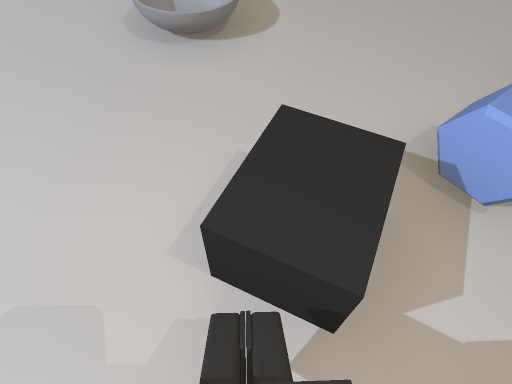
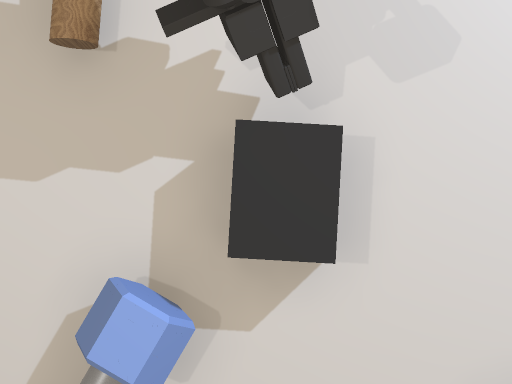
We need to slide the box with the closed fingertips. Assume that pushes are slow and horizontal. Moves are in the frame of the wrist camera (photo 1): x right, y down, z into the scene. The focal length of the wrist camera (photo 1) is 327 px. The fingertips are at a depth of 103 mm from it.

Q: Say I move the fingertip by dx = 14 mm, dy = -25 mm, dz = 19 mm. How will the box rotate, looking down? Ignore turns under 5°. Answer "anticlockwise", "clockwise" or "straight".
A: straight

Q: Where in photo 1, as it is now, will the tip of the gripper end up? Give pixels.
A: (284, 254)

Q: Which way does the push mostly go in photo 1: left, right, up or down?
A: up

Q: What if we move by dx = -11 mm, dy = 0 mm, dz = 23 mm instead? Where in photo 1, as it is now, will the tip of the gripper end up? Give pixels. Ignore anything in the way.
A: (219, 316)

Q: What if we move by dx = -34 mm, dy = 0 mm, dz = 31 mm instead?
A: (165, 309)

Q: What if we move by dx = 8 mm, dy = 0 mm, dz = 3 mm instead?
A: (271, 340)

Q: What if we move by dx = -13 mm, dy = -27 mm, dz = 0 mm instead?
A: (205, 260)

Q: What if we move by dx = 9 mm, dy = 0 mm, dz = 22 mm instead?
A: (270, 317)

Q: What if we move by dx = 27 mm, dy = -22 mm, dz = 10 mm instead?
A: (325, 267)
